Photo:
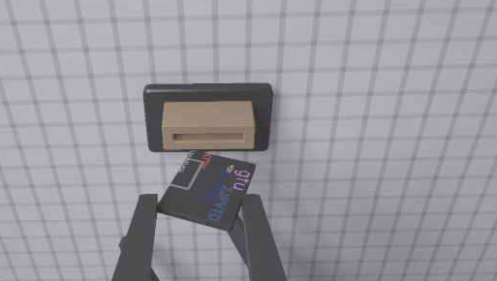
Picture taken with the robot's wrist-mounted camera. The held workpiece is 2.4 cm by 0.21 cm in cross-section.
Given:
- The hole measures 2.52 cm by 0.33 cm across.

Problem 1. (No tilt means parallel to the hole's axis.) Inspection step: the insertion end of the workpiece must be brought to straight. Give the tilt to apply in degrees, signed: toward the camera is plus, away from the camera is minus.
9.6°
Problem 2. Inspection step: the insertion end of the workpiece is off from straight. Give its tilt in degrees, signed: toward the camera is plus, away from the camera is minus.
-9.6°
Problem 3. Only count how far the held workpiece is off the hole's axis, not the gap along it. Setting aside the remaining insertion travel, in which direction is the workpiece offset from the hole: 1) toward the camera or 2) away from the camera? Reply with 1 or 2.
2
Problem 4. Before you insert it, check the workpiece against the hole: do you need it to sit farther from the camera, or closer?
Closer
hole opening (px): [208, 138]
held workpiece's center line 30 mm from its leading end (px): [194, 215]
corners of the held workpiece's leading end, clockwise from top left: [191, 149], [255, 163], [255, 168], [191, 154]
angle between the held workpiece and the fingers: 18.9 degrees
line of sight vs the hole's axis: 42.8 degrees
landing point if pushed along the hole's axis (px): [222, 145]
